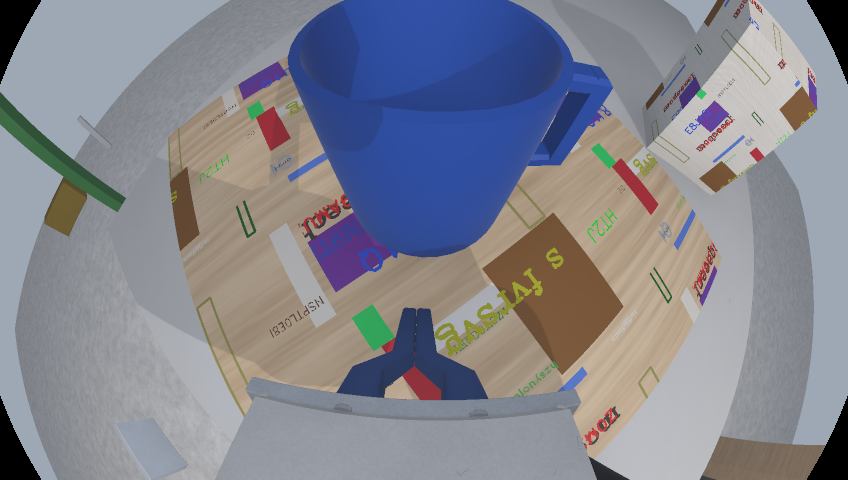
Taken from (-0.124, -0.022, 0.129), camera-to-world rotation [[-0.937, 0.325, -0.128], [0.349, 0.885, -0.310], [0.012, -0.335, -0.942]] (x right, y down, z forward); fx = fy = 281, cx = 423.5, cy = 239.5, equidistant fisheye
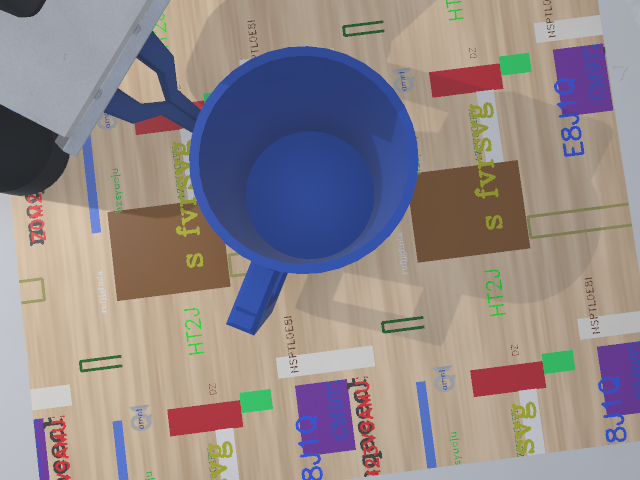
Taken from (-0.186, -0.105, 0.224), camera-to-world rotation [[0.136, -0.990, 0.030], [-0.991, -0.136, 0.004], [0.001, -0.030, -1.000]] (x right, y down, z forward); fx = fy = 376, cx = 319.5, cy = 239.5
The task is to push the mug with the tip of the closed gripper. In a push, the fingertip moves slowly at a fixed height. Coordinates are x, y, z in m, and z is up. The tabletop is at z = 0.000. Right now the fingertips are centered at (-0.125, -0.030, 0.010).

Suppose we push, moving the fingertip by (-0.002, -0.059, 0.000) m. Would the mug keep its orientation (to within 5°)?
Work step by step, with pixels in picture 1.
The push goes from (416, 317) to (378, 196).
In picture 1, it goes mostly up.
The center of mass is at (442, 135). Projected to the push's height, it's at (438, 171).
The push's line passes left of the center of mass.
Pushing up, left of the center of mass, turns it clockwise.
Answer: No
